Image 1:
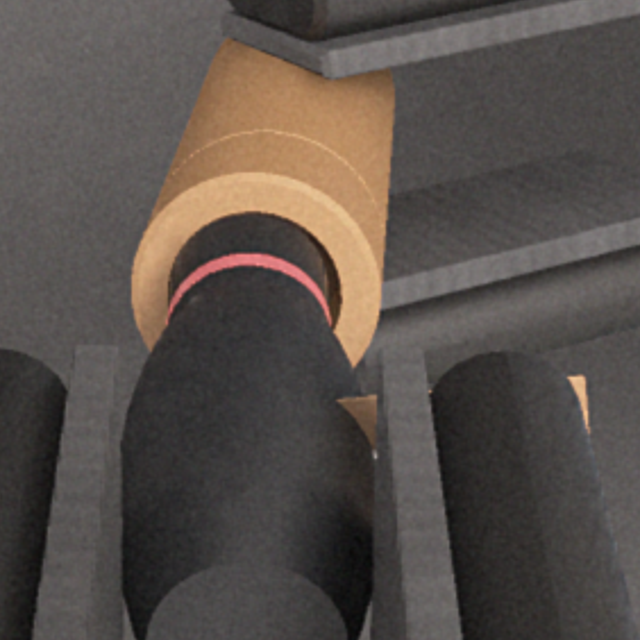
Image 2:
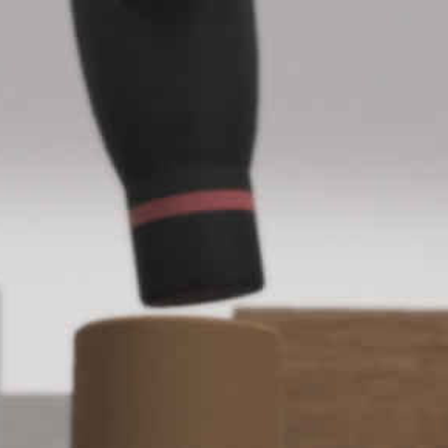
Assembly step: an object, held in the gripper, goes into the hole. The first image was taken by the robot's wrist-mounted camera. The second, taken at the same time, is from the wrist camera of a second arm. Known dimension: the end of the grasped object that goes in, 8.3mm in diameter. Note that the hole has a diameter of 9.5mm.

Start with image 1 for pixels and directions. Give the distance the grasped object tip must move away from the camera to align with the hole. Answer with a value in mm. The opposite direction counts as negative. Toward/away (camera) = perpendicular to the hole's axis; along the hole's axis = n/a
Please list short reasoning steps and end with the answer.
Image 1: tip at (248, 281), hole at (254, 295)
Image 2: tip at (203, 297), hole at (178, 331)
Let g be the gap along the axis, d the offset away from image 1's camera, and s the offset to the right in image 1
s ≈ -0.5 mm
In image 1 it looks -0.6 mm out along the axis: 0.34 g + 0.94 d + 0.01 s = -0.6
In image 2 it looks 2.2 mm out along the axis: 0.99 g - 0.05 d + 0.15 s = 2.2
Solving: g = 2.2 mm, d = -1.4 mm
Final answer: 1.4
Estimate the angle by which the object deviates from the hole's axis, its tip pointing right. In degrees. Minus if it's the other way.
-6
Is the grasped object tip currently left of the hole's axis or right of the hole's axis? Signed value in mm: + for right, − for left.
-0.5
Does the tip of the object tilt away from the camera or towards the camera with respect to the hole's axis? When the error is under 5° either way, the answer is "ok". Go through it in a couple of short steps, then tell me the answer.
Tip at (248, 281)
30 mm back along its center line: (246, 627)
If it were straight, that would be at (190, 525)
The difference has a component of 89.8 px away from the camera
At about 22.54 px/mm, that's 89.8 / 22.54 = 4.0 mm
Its tail end leans asin(4.0 / 30) = 8° that way, so its tip points towards the camera
Final answer: towards
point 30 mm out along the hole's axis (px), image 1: (199, 537)
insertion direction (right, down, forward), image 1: [0.09, -0.22, 0.97]
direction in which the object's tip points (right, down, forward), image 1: [0.01, -0.36, 0.93]
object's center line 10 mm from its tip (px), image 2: (182, 145)
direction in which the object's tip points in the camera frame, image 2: [0.14, 0.99, -0.03]
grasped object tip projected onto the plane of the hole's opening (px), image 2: (202, 332)
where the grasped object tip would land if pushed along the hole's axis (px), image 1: (252, 267)
